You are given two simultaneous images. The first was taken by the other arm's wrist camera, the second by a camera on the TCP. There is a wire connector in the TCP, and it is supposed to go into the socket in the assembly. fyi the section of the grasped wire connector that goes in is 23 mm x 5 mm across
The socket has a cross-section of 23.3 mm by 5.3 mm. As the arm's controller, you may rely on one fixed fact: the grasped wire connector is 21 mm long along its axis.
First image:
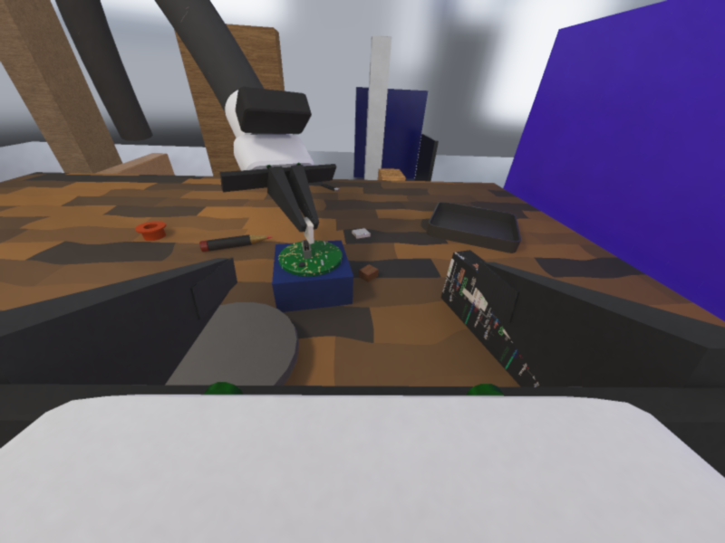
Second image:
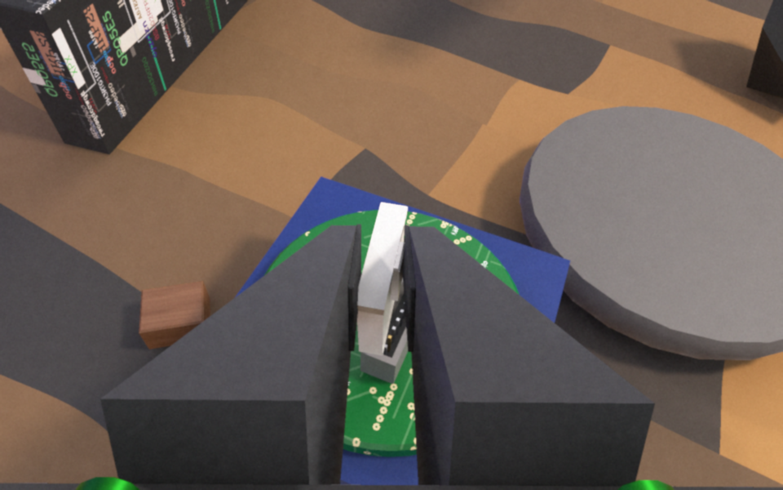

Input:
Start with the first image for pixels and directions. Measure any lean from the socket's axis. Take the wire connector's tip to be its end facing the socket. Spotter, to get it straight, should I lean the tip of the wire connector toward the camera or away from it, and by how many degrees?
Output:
Away from the camera, 2°
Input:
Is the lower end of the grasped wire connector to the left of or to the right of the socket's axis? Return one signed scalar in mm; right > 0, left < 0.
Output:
3.3
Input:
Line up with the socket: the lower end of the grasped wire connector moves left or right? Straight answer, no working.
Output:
left
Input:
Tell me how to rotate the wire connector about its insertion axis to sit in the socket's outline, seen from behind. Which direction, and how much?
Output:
Clockwise, 12 degrees
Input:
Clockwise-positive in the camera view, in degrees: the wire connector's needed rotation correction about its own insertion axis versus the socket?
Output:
12°
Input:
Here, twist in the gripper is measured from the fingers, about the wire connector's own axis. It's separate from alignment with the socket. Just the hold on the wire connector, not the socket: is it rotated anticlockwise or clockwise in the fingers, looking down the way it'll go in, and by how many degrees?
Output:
Clockwise, 11°
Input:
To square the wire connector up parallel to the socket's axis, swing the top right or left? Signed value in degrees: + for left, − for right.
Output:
1
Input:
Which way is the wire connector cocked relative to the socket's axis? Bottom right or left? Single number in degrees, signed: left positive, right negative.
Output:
1
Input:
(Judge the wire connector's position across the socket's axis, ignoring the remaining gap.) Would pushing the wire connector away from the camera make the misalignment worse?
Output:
Yes
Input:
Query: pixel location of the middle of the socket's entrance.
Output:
(306, 245)
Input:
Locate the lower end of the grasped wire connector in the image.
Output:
(308, 239)
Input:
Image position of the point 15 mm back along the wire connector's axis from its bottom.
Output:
(308, 226)
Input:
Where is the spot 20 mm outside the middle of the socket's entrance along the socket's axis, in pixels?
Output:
(304, 228)
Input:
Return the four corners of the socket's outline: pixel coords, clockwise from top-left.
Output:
(303, 240), (308, 240), (309, 250), (304, 250)
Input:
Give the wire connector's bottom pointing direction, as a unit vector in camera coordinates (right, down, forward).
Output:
[-0.05, 0.85, 0.53]
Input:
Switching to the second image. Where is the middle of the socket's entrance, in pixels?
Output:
(400, 311)
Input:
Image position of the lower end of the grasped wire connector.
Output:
(381, 307)
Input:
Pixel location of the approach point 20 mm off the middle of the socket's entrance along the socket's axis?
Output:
(406, 260)
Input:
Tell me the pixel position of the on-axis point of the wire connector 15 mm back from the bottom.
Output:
(382, 269)
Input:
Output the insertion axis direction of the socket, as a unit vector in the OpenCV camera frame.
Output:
[-0.05, 0.61, 0.79]
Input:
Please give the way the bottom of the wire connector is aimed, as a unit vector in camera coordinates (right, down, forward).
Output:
[-0.02, 0.59, 0.81]
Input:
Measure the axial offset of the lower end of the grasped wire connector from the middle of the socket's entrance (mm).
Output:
5.1
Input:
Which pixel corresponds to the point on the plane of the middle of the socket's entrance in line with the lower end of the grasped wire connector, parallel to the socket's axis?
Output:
(380, 319)
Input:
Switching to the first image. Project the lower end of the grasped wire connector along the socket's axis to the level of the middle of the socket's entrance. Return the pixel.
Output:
(309, 243)
